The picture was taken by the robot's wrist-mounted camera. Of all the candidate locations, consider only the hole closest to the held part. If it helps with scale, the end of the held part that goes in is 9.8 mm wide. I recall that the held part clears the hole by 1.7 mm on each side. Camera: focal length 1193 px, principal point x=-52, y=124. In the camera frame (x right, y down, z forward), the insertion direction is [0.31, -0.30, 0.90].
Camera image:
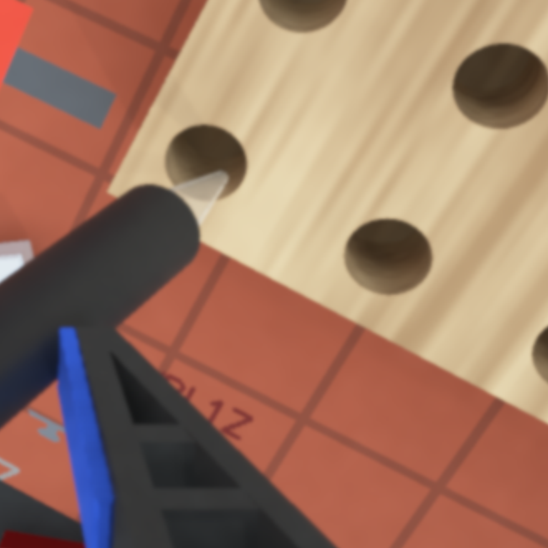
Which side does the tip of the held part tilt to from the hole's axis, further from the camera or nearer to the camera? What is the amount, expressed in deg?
7° nearer

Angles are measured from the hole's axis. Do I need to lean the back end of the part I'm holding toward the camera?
Yes.

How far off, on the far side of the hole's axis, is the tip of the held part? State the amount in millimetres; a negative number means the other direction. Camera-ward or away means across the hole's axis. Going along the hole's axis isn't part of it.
0

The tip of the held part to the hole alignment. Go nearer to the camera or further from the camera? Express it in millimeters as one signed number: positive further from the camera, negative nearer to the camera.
0

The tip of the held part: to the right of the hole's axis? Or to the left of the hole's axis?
Right

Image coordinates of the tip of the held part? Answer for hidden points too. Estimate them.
x=222, y=176

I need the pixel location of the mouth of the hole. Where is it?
x=205, y=163

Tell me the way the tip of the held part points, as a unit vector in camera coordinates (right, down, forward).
[0.60, -0.30, 0.74]

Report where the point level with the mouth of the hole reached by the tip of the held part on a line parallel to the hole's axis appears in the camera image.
x=224, y=170

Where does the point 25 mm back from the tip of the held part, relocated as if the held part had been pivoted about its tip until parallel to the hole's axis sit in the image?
x=205, y=237
